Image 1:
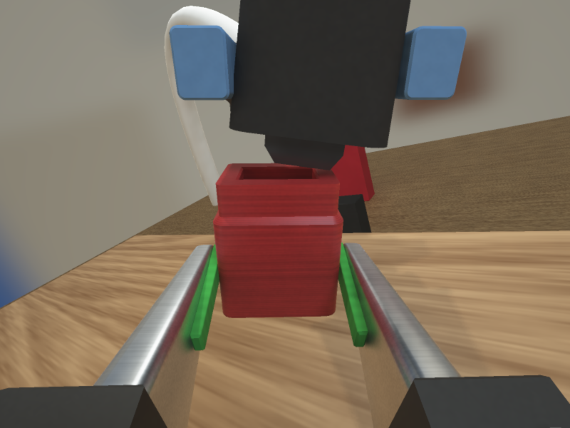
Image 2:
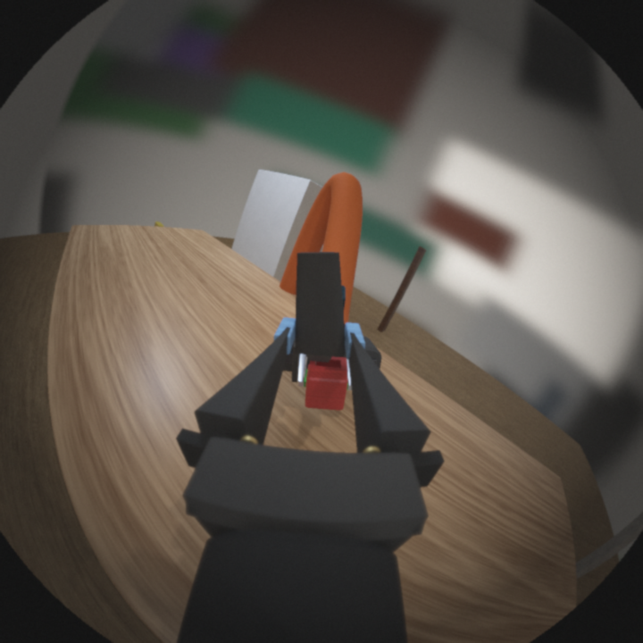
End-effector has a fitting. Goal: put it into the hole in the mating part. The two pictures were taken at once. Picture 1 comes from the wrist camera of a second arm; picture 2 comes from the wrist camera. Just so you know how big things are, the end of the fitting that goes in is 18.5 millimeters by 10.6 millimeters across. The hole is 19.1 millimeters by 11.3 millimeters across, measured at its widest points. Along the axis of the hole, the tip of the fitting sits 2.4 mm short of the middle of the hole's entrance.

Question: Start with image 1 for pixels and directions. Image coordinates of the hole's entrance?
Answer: x=277, y=172
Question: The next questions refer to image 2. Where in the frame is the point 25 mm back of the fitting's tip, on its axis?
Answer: x=319, y=328
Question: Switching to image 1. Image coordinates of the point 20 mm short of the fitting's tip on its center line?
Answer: x=314, y=76
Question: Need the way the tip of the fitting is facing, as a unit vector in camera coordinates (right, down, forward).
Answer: [-0.10, 0.91, 0.40]
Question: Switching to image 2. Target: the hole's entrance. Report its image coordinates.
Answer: x=328, y=362
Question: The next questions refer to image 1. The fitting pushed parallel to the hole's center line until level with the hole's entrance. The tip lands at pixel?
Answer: x=303, y=172
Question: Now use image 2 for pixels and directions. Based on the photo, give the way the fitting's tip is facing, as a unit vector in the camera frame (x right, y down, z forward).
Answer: [0.02, 0.94, 0.34]
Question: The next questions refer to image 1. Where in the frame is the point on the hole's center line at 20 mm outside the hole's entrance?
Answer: x=277, y=87
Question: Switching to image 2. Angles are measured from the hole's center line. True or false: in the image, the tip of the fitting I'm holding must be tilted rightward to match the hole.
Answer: False
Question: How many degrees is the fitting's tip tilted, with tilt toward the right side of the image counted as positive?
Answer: 6°
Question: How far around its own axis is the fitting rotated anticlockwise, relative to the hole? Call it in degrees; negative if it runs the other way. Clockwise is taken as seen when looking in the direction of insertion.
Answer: -10
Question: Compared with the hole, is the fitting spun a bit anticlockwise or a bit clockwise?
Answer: clockwise
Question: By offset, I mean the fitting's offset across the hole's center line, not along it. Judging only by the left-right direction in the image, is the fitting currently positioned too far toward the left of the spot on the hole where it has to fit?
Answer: Yes
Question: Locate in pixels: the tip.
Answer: x=320, y=359
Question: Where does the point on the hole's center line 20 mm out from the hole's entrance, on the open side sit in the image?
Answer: x=331, y=339
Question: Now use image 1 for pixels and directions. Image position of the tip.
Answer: x=303, y=163
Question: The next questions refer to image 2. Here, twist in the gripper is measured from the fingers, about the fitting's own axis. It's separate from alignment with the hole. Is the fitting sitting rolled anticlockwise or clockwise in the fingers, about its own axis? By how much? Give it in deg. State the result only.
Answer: 10° clockwise
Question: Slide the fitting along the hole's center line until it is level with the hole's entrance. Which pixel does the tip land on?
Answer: x=320, y=361
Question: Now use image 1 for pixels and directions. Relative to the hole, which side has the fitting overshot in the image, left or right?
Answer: Right
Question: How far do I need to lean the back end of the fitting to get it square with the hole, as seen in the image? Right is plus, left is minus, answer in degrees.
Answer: -6°
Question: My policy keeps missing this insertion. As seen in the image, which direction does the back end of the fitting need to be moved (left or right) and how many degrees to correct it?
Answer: Left, 6 degrees
